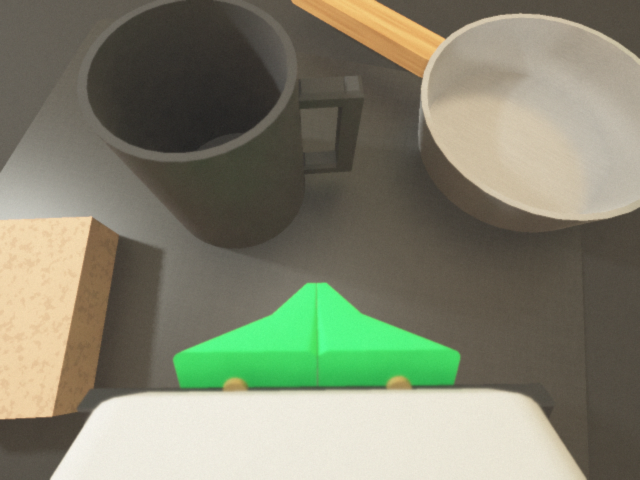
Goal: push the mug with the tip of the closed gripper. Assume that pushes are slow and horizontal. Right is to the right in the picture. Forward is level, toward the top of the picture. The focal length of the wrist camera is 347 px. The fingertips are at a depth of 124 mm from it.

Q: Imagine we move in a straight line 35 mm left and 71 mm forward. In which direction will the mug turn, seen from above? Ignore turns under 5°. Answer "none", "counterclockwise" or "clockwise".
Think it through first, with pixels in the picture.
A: The push goes from (316, 297) to (235, 133).
In the picture, it goes mostly up.
The center of mass is at (235, 149). Projected to the push's height, it's at (218, 104).
The push's line passes through the center of mass.
Pushing up, through the center of mass, slides it with almost no turn.
Answer: none
